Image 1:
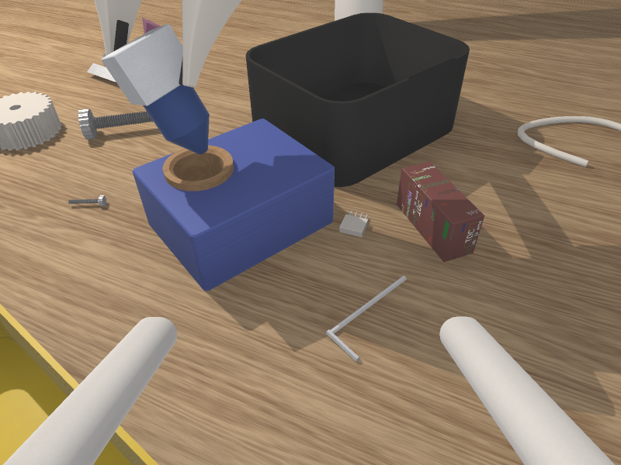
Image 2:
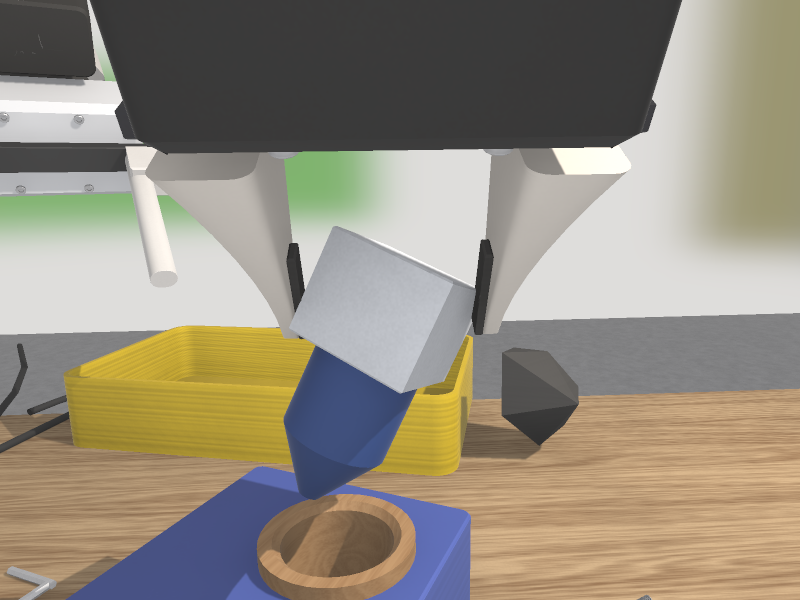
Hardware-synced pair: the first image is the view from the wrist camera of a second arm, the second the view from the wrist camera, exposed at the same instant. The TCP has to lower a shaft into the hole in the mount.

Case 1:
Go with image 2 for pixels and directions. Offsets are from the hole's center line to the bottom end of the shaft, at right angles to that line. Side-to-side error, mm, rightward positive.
-6.8 mm
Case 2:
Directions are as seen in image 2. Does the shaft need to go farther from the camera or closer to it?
Closer to the camera, by 2.4 mm.
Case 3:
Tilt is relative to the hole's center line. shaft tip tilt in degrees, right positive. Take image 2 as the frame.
-26
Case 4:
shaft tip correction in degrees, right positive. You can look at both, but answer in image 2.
26
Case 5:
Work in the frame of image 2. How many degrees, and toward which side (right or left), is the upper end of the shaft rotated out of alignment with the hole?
26° to the right
